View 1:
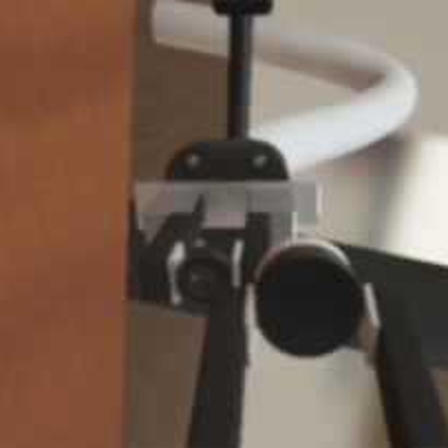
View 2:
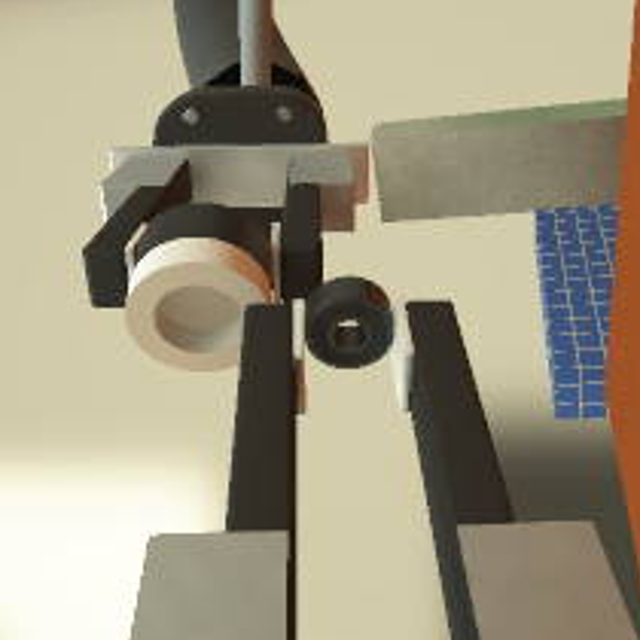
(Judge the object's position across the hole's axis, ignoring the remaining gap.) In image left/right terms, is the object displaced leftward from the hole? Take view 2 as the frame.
No
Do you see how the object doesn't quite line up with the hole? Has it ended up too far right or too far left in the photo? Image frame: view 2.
It's ended up too far right.
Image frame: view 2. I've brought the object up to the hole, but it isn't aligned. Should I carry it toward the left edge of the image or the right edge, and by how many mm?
The left edge, 33 mm
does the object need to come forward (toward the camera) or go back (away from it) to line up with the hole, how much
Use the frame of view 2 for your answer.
back, 3 mm
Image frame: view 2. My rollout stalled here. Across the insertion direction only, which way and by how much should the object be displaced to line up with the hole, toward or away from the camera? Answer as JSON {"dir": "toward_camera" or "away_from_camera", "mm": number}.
{"dir": "away_from_camera", "mm": 3}
